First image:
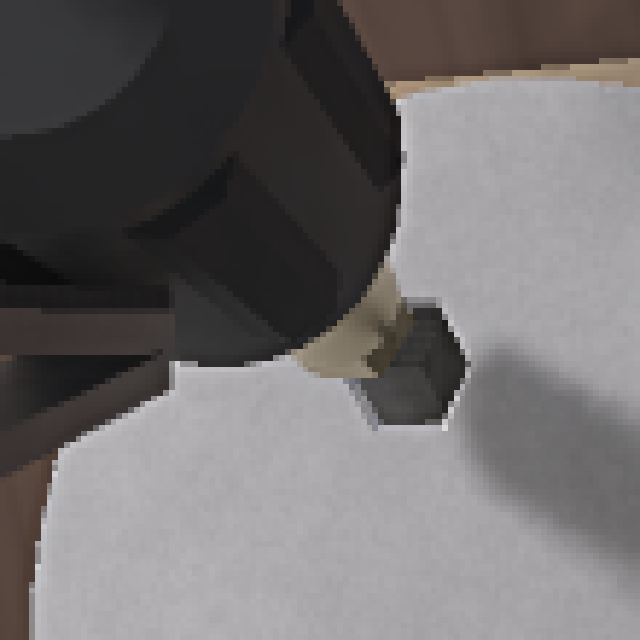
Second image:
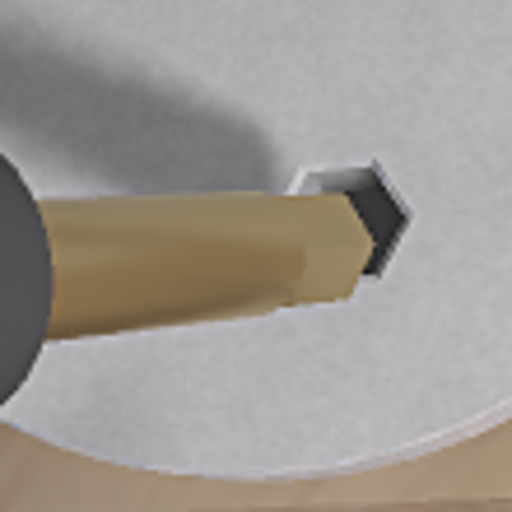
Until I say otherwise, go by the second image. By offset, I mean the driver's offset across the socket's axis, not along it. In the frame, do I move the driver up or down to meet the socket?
up
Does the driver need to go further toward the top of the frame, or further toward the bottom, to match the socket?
Further toward the top
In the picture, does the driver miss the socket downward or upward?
It misses downward in the picture.
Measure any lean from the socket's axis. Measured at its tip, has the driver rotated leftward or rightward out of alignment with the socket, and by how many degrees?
Rightward, 22.5°
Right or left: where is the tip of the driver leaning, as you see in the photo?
right
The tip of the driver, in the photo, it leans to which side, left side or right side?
right
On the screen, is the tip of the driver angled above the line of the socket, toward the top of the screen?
Yes
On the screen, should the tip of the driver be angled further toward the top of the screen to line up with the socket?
No
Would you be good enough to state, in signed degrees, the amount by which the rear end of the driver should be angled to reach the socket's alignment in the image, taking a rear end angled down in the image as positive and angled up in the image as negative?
-8.3°
